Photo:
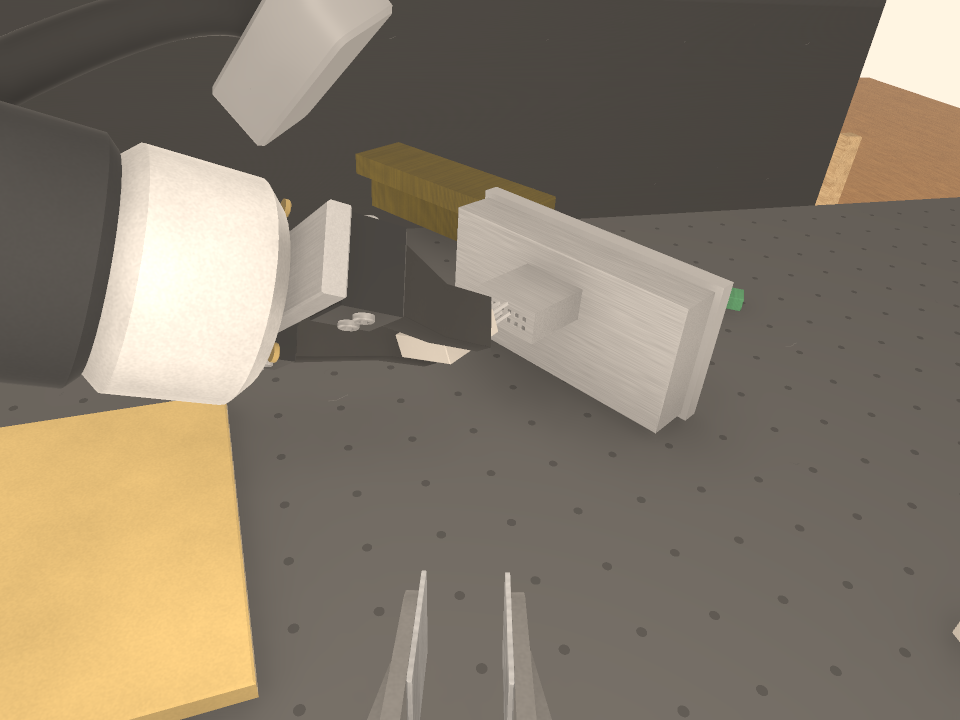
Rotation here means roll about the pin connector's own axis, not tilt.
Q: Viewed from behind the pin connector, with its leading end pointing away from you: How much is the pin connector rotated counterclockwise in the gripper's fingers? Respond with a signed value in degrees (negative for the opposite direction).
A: -18
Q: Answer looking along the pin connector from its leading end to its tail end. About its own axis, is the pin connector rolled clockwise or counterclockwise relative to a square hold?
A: counterclockwise
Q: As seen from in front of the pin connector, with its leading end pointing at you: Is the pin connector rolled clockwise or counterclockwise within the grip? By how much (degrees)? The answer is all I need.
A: 18° counterclockwise
